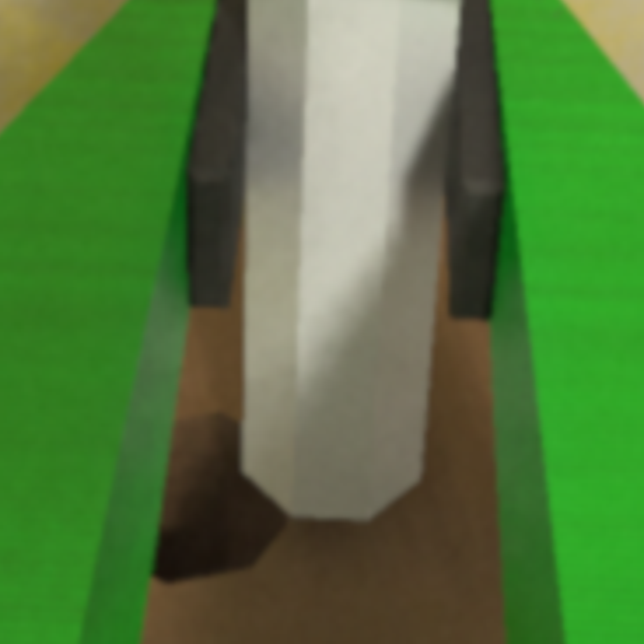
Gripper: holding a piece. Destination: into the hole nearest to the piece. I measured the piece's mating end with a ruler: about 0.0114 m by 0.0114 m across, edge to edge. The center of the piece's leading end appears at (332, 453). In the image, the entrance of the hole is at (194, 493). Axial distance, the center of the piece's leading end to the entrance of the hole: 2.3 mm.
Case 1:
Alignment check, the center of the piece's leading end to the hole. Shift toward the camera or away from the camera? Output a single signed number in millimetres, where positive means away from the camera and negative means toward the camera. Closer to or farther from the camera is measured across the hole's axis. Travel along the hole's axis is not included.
-0.4

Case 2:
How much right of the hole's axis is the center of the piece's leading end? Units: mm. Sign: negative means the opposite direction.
9.2

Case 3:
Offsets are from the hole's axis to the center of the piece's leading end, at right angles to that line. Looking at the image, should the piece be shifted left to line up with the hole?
Yes

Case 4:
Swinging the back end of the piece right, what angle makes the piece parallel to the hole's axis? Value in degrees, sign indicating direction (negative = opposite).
-3

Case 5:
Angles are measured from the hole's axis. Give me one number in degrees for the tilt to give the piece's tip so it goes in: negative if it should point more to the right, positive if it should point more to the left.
-3°
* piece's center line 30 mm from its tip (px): (350, 79)
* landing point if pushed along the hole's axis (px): (333, 478)
